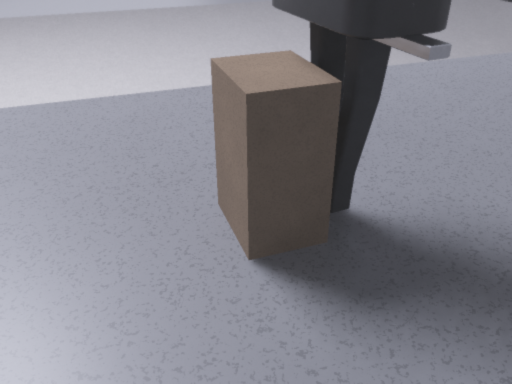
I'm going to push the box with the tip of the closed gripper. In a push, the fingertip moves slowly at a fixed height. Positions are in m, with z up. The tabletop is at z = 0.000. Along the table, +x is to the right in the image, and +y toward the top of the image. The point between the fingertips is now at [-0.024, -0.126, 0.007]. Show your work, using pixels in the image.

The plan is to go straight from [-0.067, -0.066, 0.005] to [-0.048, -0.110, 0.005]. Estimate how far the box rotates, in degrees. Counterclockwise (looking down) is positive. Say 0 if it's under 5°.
Center of mass: [270, 152]
Path: [264, 162] to [294, 192]
Looking along the push, its line passes 0.026 m left of the center of mass.
Pushing on the left turns it clockwise.
Answer: -36
